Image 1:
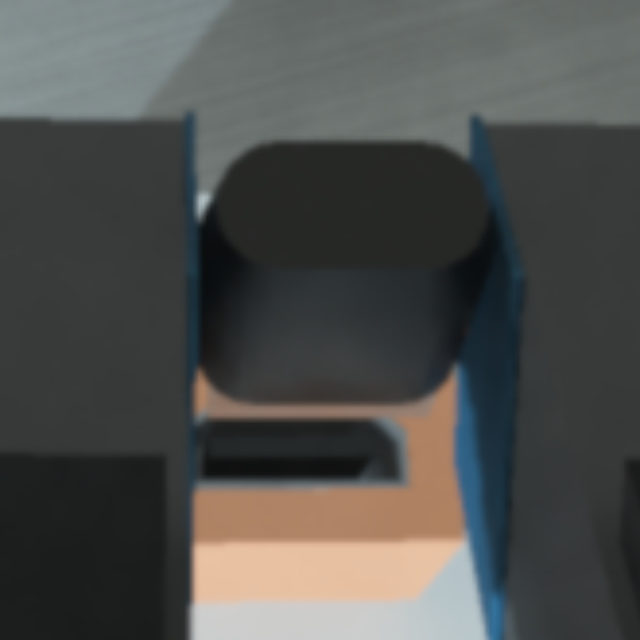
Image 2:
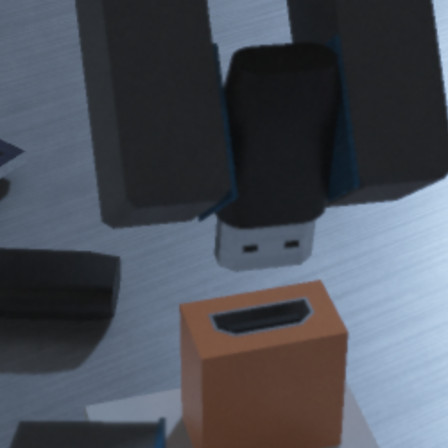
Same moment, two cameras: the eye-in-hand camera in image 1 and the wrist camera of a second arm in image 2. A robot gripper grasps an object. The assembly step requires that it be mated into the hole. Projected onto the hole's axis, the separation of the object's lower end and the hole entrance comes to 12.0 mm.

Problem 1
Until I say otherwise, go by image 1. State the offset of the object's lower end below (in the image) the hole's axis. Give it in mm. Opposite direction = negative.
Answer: -1.2

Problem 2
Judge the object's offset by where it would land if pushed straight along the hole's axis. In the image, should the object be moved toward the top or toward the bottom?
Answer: Bottom

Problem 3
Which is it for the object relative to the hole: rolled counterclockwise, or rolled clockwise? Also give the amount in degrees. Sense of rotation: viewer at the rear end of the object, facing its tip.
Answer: clockwise, 1°

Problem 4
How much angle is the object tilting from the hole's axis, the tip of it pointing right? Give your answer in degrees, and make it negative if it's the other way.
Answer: 3

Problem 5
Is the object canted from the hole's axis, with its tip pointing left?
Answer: no

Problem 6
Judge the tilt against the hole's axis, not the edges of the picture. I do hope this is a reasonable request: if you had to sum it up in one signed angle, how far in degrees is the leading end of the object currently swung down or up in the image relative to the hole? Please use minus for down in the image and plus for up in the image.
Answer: -2°

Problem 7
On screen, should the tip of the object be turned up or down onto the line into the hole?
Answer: up

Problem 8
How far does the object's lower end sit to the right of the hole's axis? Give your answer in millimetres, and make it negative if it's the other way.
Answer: 0.3
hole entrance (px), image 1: (293,443)
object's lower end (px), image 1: (316,383)
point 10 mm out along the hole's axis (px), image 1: (308,408)
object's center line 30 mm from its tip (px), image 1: (347,229)
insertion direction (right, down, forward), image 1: [-0.07, 0.42, 0.90]
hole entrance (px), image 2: (263,318)
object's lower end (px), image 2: (264,259)
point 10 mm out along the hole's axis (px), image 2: (264,265)
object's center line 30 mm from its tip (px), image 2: (282,84)
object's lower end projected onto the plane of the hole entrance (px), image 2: (263,323)
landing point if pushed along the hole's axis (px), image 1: (297,426)
